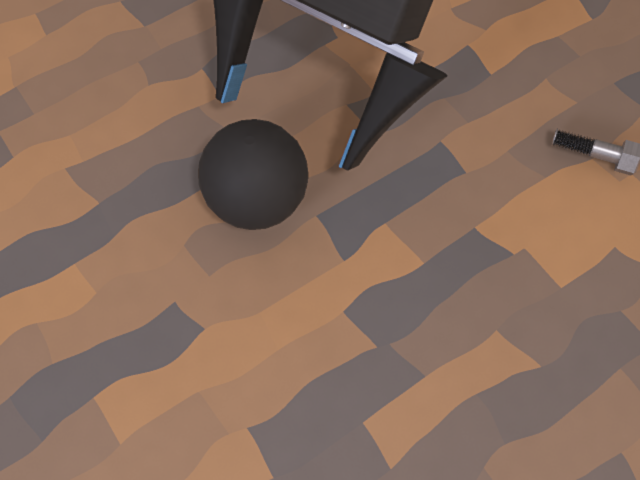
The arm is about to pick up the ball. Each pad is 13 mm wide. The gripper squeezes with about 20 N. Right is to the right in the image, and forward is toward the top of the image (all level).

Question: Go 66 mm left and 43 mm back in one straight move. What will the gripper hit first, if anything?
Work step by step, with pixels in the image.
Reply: Path of the gripper's tip: (285, 132) to (145, 203)
Height above the table: 27 mm to 27 mm
After 21 mm, a finger hits the ball at (303, 185).
Answer: The ball
